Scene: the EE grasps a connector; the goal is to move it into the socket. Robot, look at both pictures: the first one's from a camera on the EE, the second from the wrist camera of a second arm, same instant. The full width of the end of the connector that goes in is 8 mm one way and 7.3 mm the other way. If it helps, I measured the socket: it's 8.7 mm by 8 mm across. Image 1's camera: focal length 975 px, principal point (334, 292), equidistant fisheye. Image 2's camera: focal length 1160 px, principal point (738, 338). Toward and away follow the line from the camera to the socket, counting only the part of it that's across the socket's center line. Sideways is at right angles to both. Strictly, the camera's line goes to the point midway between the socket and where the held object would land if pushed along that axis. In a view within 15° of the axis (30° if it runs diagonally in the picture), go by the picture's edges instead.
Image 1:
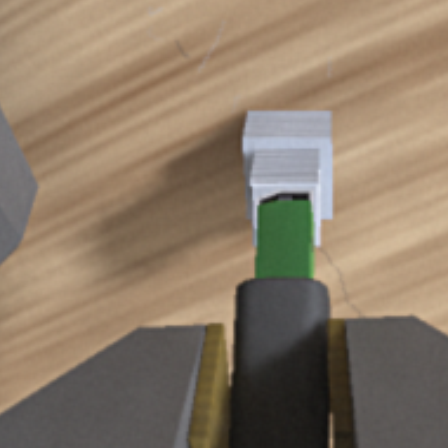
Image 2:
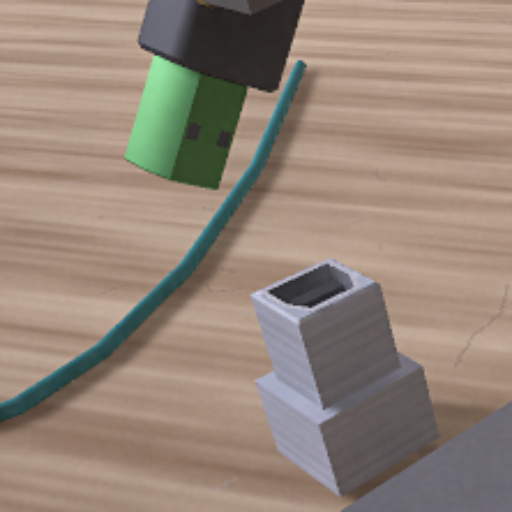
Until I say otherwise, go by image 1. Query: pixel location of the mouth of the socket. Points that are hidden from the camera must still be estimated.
(285, 216)
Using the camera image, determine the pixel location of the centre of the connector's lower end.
(286, 213)
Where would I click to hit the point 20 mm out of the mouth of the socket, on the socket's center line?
(279, 285)
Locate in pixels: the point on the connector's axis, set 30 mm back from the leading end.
(280, 428)
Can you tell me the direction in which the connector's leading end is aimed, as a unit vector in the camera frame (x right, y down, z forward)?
[0.01, -0.92, 0.38]
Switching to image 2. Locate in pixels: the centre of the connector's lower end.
(176, 176)
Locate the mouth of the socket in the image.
(314, 287)
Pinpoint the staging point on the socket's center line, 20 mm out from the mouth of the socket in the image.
(272, 136)
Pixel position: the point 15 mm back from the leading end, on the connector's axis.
(215, 43)
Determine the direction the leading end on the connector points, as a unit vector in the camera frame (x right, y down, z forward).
[-0.34, 0.93, 0.12]
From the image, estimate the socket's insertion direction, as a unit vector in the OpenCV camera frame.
[0.04, 0.83, 0.55]
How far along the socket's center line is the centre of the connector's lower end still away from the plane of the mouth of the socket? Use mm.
19.0 mm
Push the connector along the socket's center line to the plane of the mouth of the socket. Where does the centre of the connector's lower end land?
(226, 323)
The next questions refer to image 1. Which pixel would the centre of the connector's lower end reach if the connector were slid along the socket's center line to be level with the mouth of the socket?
(291, 152)
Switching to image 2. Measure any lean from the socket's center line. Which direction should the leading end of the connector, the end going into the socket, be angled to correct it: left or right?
right
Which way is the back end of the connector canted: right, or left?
It's canted right.
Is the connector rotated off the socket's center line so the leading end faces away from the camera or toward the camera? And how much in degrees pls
Toward, 14°
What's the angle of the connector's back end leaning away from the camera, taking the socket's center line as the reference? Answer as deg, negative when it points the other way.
14
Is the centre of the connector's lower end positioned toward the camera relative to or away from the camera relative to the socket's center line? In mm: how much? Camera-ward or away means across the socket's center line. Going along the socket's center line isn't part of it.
Toward, 3.2 mm
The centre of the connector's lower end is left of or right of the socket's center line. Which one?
Left
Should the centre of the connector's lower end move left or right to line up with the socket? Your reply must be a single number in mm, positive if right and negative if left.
10.8
